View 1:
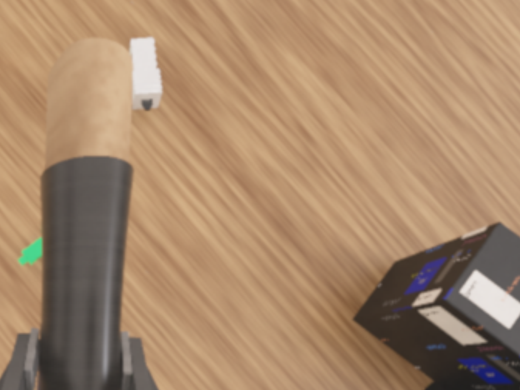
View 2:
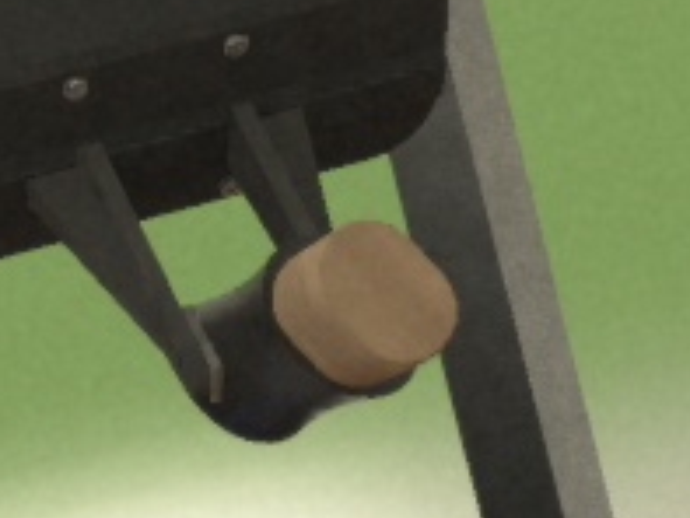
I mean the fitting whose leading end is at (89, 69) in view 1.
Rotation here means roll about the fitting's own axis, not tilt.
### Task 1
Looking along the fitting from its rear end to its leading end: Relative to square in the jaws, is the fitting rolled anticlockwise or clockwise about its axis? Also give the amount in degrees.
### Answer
clockwise, 27 deg

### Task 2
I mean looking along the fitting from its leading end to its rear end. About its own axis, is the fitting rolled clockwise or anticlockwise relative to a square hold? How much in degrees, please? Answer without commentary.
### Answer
anticlockwise, 27 deg

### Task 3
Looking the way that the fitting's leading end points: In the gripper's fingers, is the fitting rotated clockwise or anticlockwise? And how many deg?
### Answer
clockwise, 27 deg

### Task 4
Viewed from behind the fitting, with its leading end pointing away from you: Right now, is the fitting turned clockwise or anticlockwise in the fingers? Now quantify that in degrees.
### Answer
clockwise, 27 deg
